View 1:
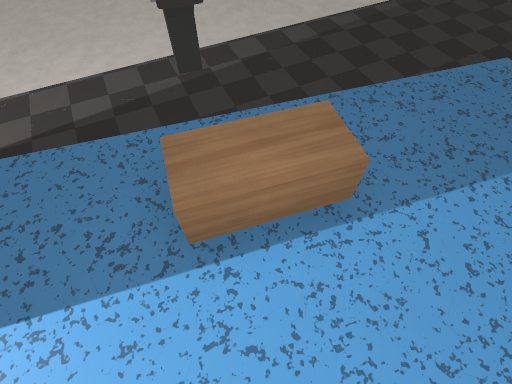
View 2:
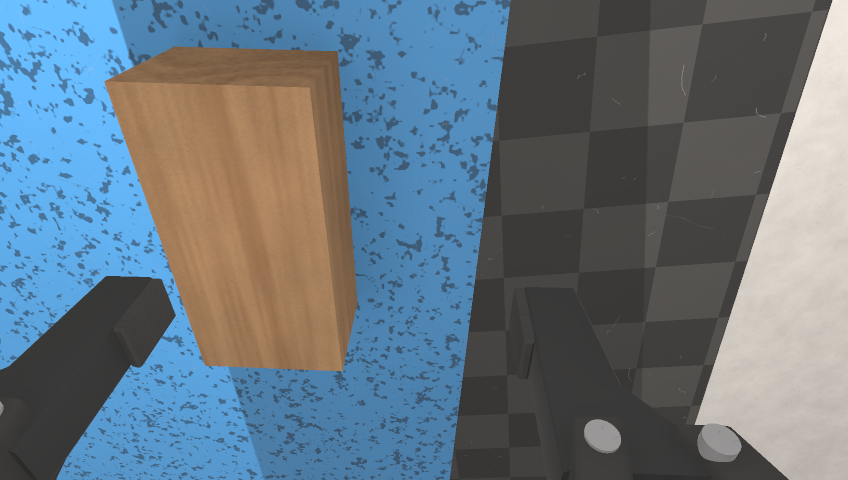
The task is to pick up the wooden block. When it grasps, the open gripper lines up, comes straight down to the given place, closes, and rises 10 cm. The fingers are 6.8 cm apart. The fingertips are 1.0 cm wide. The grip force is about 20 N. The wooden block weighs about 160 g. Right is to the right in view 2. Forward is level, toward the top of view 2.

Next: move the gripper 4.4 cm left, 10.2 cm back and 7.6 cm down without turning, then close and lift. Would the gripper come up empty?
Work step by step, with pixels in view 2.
Open fingertips: (221, 352) and (370, 356)
Their height above the table: 2.2 cm
Way in: clear.
Between the pads: nothing. They close 0.7 cm to the side of it.
Answer: Yes

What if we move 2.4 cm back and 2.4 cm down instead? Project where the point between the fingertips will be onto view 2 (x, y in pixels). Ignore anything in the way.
(364, 309)

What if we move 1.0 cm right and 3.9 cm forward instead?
(378, 110)
